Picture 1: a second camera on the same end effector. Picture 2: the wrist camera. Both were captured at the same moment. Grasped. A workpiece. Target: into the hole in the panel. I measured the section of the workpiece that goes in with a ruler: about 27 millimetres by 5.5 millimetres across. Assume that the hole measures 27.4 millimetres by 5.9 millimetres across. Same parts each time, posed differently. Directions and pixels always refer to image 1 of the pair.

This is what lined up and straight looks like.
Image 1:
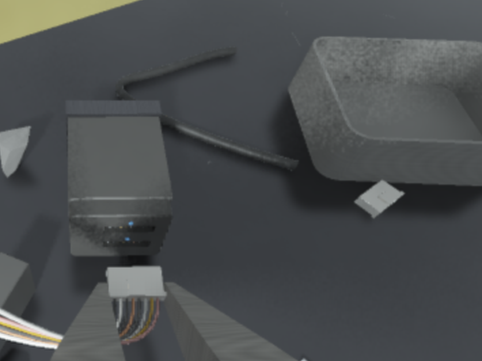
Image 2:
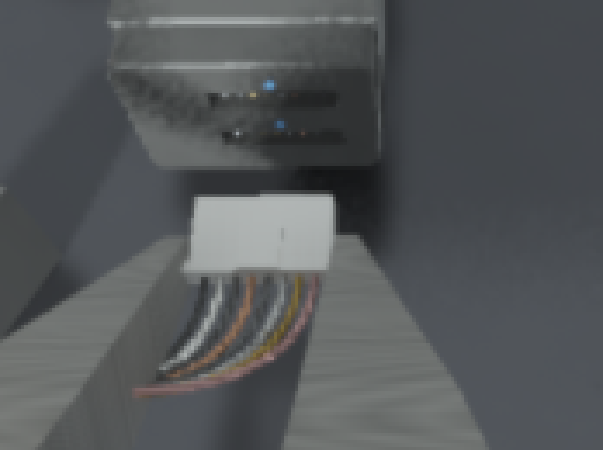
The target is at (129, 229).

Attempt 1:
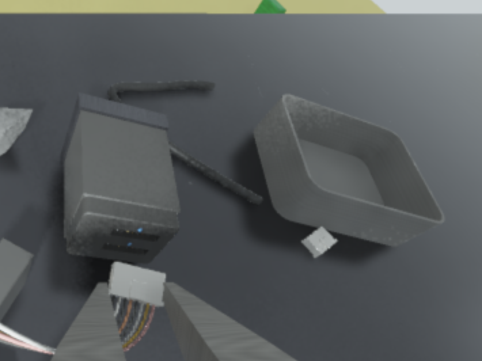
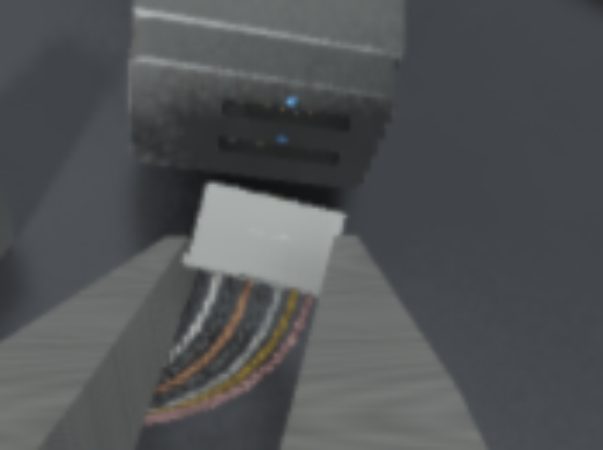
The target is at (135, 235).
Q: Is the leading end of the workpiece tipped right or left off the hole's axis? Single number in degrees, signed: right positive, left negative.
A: 14.5
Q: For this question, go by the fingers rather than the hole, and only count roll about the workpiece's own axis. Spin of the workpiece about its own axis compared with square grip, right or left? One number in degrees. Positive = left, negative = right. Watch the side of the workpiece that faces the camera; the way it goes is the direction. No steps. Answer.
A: -12.4
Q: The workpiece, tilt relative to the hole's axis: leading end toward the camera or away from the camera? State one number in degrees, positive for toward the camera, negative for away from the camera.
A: 12.4
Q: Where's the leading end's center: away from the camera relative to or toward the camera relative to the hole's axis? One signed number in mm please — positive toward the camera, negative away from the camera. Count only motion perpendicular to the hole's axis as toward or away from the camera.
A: 3.8
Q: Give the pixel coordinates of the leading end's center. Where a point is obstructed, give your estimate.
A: (139, 268)
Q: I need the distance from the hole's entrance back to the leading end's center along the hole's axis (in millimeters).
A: 22.7 mm

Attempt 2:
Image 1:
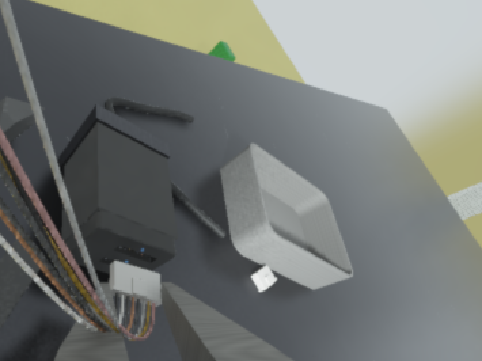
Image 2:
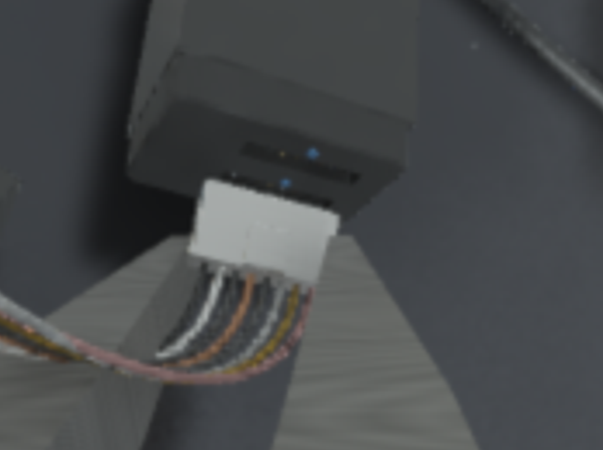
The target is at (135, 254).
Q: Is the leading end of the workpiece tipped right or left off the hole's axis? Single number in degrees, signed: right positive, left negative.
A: 2.6
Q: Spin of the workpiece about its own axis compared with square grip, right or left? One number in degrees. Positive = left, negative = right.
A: -24.9
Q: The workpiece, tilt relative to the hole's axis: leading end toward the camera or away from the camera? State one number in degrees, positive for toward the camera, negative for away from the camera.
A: -2.2
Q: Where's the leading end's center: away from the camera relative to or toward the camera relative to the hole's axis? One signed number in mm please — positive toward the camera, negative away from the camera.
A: 13.8
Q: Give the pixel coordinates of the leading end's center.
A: (135, 269)
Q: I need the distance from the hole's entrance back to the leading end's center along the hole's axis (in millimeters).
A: 16.8 mm

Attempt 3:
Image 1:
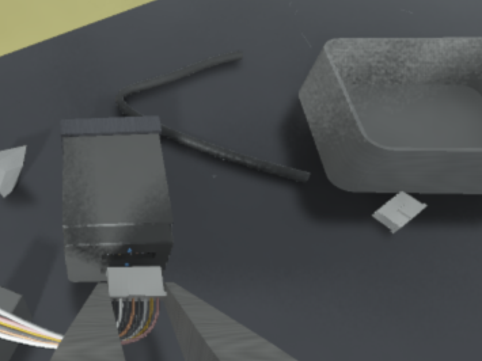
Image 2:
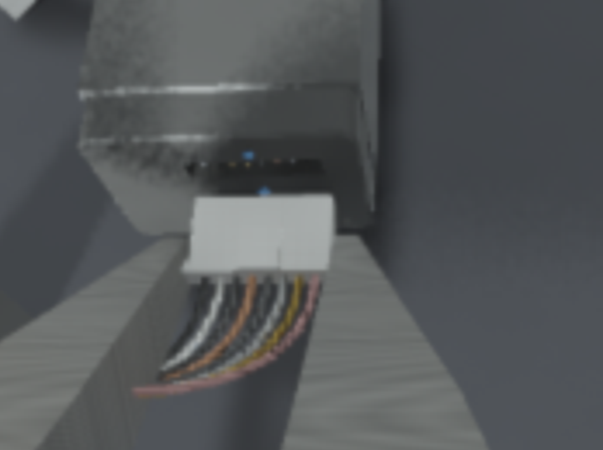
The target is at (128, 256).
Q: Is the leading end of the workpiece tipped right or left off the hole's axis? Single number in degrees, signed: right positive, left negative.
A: 0.0
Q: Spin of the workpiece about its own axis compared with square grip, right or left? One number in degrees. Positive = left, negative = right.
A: 0.0
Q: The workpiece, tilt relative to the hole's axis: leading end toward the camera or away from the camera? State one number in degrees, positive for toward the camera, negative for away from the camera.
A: 0.0
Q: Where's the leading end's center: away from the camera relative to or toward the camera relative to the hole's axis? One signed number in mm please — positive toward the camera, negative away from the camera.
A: -2.6
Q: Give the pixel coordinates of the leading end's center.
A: (133, 269)
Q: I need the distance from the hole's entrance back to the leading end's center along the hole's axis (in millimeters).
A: 6.4 mm
